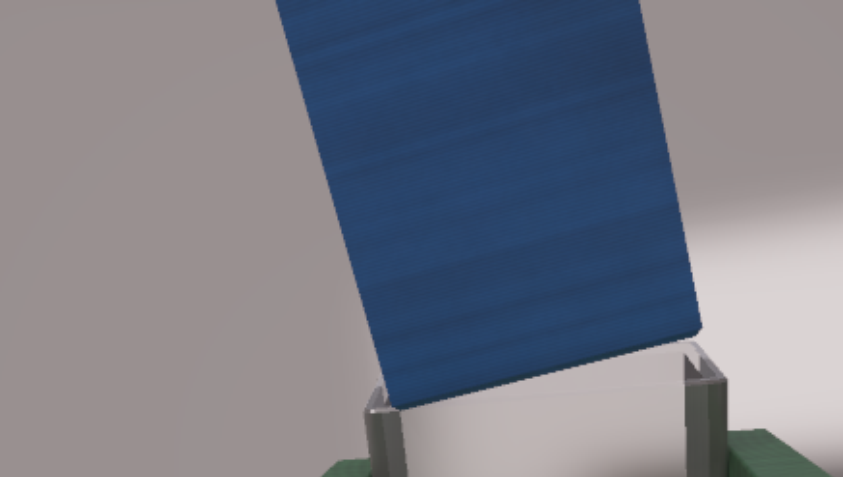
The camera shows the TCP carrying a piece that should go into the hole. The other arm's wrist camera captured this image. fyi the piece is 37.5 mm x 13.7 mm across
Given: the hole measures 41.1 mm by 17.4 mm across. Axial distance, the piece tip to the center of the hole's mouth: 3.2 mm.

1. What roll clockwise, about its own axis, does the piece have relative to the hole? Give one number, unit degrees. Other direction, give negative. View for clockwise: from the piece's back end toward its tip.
-1.4
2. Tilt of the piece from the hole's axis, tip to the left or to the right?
Right
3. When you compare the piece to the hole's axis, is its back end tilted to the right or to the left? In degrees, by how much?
Left, 9.1 degrees
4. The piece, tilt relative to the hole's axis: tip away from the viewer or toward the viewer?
Toward
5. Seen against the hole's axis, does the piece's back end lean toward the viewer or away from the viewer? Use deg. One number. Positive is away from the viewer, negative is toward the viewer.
2.9
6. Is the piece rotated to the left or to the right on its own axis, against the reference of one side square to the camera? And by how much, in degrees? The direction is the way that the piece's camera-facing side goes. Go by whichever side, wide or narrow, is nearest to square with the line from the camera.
Right, 0.4 degrees
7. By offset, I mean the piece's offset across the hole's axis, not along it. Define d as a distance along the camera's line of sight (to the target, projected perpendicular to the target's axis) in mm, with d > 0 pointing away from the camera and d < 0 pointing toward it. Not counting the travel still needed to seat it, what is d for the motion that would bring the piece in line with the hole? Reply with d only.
9
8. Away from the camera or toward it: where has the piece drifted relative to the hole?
Toward it
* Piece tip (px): (542, 365)
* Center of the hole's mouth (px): (538, 373)
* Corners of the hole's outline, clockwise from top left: (395, 370), (683, 344), (707, 376), (380, 404)
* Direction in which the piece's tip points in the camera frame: [0.27, 0.93, 0.26]
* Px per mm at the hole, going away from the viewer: 1.9
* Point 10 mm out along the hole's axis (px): (532, 299)
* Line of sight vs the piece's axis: 78.7 degrees
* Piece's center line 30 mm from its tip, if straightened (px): (523, 111)
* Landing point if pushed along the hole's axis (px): (544, 390)
